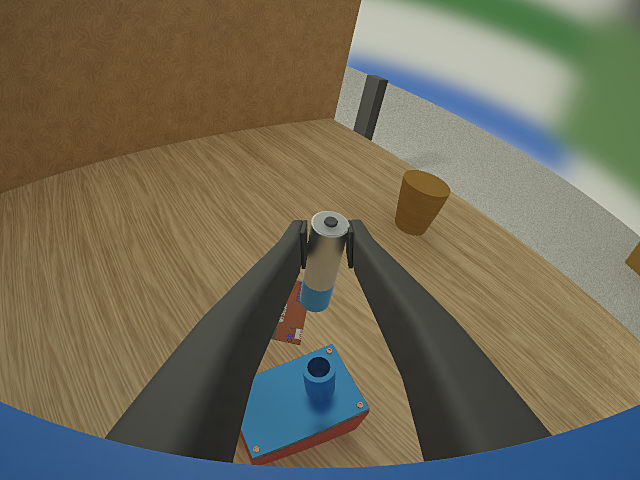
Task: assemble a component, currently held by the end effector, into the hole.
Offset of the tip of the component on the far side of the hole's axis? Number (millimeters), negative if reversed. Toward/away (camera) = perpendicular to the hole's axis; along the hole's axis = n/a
0

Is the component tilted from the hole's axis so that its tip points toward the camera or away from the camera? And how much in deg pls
Away, 1.1°

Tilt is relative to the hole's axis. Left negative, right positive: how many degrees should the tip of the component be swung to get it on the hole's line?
8.4°

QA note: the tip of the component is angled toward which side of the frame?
Left
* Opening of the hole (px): (318, 367)
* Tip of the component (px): (314, 300)
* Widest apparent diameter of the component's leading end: 30 px
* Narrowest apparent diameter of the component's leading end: 24 px
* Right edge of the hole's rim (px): (330, 366)
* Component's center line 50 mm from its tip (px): (330, 223)
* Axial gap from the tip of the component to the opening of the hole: 79 mm
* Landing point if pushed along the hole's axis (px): (318, 366)
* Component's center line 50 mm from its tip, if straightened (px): (310, 221)
